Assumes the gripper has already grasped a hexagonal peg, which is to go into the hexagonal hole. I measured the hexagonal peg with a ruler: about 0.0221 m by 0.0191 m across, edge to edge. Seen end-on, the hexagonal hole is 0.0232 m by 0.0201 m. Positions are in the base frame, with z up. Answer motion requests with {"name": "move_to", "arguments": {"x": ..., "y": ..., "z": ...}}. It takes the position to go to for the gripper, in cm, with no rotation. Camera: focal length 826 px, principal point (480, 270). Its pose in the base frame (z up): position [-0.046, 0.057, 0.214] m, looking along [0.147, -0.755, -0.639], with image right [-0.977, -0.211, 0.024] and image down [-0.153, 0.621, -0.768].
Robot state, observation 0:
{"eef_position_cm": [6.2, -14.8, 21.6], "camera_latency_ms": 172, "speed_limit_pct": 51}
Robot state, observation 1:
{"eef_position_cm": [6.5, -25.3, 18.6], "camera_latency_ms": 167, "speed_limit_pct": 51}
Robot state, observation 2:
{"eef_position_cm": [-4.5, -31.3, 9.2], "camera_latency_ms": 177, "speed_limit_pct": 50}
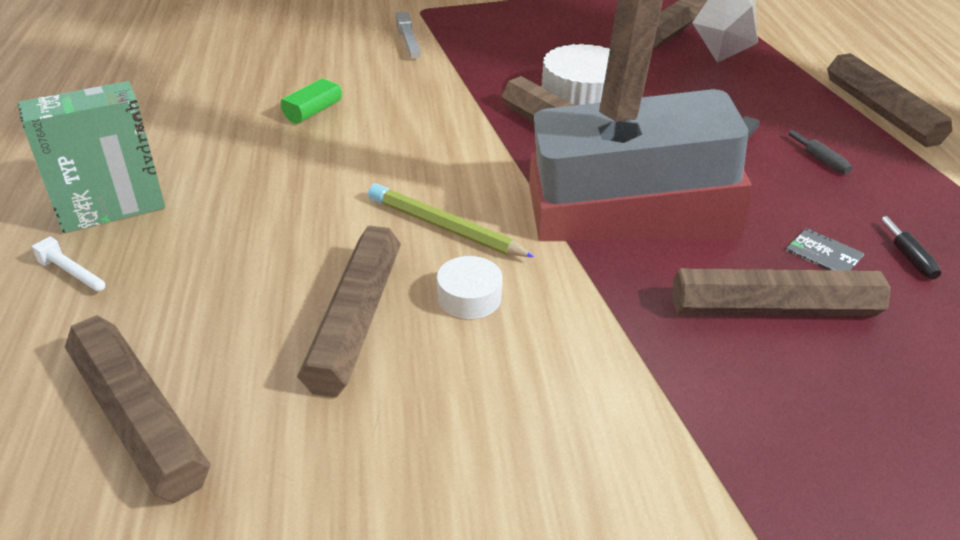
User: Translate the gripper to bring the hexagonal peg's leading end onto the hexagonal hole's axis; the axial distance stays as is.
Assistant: {"name": "move_to", "arguments": {"x": -4.5, "y": -31.1, "z": 9.2}}
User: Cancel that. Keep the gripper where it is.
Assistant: {"name": "move_to", "arguments": {"x": -4.5, "y": -31.3, "z": 9.2}}
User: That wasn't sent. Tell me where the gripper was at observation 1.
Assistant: [6.5, -25.3, 18.6]
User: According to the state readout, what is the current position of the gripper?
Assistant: [-4.5, -31.3, 9.2]
